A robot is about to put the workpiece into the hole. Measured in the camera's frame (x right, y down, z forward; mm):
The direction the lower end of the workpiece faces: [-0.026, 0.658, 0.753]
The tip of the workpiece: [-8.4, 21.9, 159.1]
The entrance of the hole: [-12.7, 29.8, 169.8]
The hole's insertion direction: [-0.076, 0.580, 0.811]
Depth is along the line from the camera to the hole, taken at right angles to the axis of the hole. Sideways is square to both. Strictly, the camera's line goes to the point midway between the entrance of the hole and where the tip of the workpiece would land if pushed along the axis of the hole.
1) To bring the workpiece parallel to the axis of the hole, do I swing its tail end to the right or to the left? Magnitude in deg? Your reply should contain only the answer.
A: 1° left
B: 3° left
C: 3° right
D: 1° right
C

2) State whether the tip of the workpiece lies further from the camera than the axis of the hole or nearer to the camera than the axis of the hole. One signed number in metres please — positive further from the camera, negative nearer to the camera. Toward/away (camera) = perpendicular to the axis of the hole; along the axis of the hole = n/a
0.000

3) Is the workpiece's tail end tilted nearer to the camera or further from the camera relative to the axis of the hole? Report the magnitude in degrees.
6° further

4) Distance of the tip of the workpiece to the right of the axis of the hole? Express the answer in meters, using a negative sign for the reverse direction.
0.003
